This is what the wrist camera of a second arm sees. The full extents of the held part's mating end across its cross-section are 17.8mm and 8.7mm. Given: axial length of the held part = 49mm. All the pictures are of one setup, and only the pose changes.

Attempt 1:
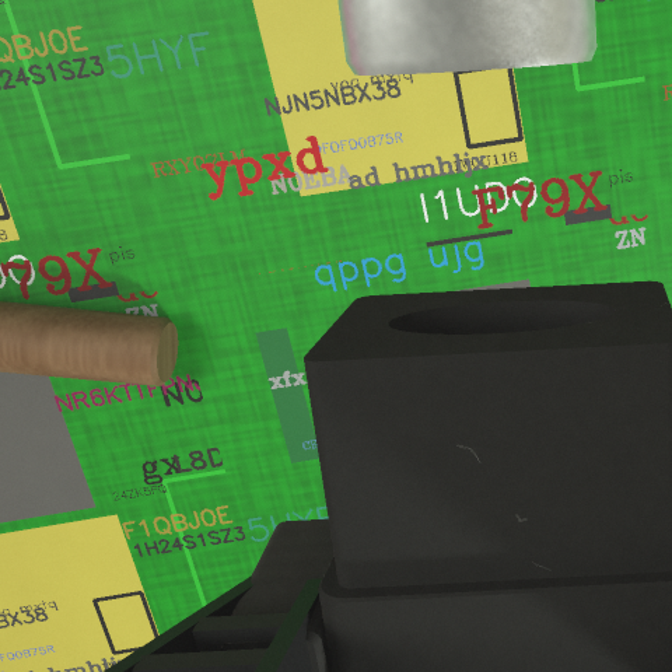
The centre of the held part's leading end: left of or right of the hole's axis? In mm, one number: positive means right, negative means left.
0

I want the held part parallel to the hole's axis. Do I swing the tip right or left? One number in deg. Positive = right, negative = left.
0

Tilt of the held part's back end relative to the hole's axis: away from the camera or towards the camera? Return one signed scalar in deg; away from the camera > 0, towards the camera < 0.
-2
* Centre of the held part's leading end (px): (475, 67)

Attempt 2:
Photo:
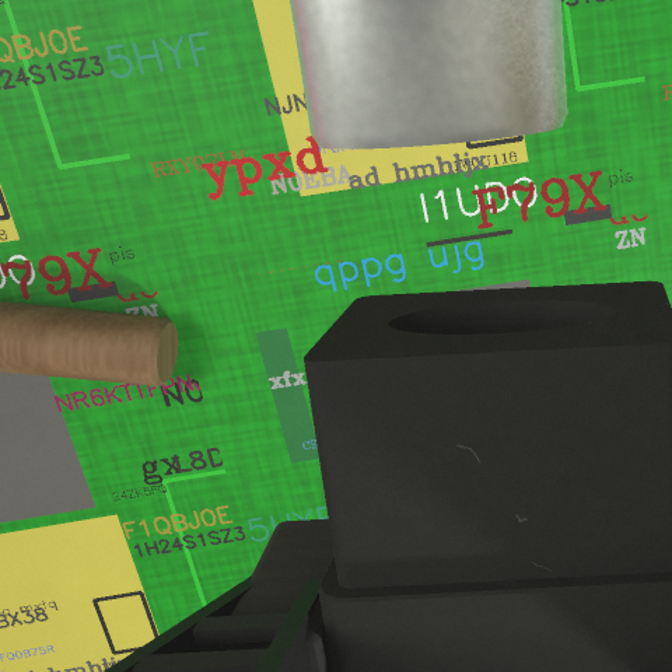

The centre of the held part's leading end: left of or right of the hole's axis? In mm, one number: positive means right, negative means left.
-3

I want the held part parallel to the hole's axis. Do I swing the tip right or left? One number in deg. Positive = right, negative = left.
0

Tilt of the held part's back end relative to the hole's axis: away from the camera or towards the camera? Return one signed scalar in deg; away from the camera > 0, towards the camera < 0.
-3
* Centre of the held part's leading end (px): (444, 135)
